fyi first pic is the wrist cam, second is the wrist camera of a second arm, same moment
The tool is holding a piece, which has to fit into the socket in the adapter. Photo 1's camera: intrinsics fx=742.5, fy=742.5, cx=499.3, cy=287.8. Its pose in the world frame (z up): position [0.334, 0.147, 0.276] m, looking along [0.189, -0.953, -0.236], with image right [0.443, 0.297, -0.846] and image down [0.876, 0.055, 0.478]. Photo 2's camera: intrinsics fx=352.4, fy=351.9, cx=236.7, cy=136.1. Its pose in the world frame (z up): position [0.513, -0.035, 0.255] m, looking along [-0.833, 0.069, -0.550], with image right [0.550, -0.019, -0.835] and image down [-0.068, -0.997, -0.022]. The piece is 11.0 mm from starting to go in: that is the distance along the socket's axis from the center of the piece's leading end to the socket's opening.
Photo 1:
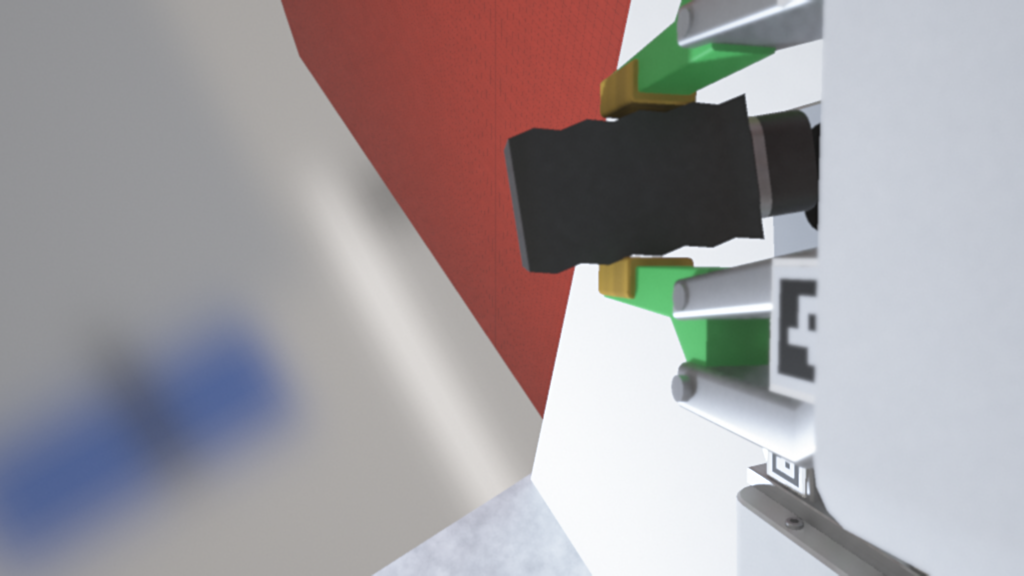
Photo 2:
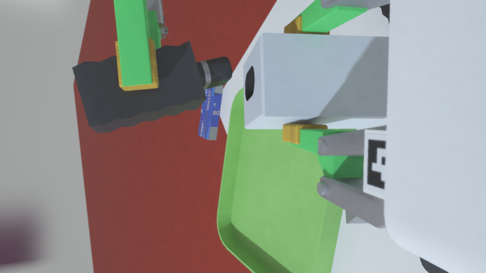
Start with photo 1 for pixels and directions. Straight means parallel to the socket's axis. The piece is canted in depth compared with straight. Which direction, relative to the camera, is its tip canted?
Toward the camera

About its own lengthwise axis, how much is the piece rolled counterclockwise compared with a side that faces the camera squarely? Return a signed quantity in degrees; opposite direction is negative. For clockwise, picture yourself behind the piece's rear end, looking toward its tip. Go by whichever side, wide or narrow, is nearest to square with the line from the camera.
1.0

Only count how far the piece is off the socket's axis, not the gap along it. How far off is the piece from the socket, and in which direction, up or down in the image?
4.0 mm up

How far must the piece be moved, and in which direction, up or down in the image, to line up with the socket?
4.0 mm down

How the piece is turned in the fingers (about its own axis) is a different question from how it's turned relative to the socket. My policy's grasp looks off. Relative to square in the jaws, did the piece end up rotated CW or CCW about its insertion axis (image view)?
CW

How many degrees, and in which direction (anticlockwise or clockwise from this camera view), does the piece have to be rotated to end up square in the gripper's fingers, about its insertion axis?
2.7°, anticlockwise

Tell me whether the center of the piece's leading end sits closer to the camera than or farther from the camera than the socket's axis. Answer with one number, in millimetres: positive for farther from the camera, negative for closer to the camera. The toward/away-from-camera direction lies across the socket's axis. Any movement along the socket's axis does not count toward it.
-6.8

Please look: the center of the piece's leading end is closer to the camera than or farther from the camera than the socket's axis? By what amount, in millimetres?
Closer, 6.8 mm

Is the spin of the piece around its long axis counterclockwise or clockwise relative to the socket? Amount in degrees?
Clockwise, 1.0°

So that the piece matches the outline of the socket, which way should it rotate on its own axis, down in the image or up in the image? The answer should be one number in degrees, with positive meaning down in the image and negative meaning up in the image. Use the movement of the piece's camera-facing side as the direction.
-1.0

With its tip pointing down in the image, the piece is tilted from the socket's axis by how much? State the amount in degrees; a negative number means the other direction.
-8.4
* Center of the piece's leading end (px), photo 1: (804, 159)
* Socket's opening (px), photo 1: (823, 177)
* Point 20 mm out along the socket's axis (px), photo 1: (750, 178)
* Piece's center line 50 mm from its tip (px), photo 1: (581, 196)
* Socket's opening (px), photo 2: (249, 84)
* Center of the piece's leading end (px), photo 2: (225, 70)
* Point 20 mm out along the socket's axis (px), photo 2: (207, 83)
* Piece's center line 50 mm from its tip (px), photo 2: (120, 95)
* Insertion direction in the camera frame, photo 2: [0.99, -0.01, 0.14]
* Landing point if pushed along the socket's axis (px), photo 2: (247, 71)
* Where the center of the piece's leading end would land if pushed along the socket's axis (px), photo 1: (845, 159)
